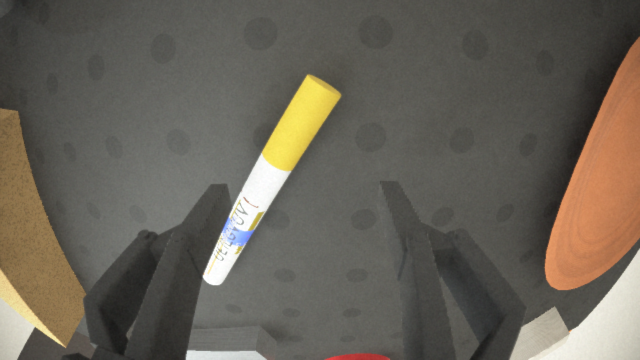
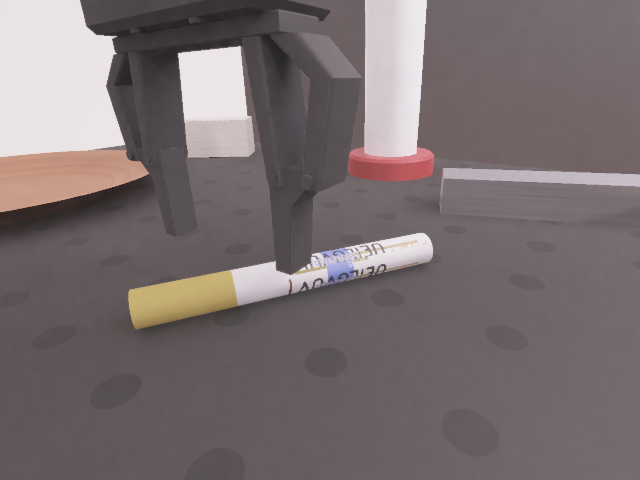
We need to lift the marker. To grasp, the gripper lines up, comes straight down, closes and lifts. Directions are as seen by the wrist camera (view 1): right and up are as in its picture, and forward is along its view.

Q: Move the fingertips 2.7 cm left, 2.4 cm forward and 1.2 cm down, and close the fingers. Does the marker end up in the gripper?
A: Yes

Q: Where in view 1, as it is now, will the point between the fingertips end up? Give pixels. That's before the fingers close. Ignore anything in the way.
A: (256, 215)

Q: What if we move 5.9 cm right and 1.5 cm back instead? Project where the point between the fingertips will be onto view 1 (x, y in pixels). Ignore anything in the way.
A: (447, 197)

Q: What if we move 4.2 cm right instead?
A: (397, 195)
